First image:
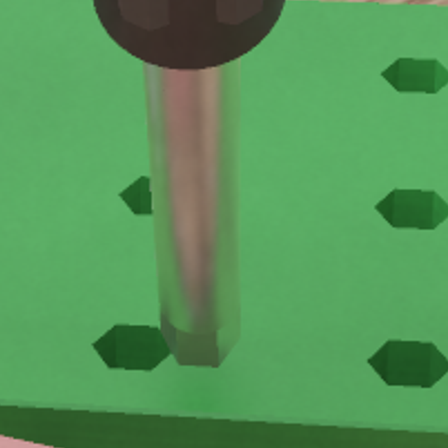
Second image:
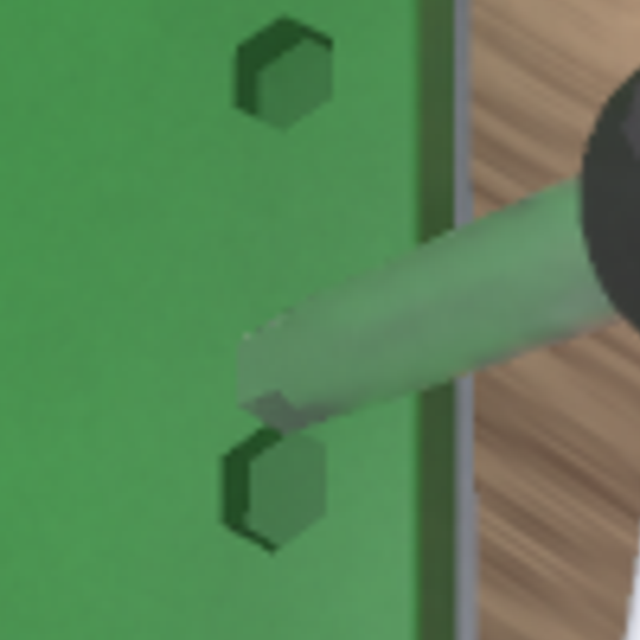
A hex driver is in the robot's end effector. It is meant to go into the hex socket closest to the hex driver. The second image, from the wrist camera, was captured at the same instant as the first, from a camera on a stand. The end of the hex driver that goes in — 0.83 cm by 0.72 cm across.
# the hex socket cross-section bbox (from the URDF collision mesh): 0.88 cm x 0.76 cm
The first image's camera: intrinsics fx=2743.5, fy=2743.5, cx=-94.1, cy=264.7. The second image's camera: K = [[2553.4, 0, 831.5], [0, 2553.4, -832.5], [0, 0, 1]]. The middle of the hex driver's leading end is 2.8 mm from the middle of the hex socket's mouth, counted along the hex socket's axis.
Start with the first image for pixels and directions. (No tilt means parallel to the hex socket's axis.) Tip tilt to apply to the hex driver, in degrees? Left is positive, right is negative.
+2°
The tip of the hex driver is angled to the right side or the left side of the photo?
It is angled to the right side.
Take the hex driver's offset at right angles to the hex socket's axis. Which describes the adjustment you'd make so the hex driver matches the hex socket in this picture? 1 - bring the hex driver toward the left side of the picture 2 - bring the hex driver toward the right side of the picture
1
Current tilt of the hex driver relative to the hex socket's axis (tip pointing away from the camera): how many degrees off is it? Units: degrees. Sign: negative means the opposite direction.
29
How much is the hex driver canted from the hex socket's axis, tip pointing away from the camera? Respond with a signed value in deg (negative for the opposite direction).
29
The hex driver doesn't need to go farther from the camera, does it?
Yes, it does.
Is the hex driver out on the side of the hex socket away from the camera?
No
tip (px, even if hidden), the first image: [200, 336]
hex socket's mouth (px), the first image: [133, 347]
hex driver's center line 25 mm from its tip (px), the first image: [197, 230]
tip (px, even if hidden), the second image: [283, 372]
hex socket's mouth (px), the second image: [274, 484]
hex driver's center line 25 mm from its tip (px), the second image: [406, 323]
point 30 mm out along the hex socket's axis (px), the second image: [181, 465]
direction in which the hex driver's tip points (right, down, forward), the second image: [-0.48, 0.47, 0.74]
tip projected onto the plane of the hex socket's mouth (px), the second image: [290, 375]
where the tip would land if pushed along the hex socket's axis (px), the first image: [200, 357]
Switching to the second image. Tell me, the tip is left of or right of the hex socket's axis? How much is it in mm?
0.5 mm right
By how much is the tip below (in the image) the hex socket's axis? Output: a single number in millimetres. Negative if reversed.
-7.1
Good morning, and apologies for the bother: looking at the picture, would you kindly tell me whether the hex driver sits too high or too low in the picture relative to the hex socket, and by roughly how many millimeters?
Too high, by 7.1 mm
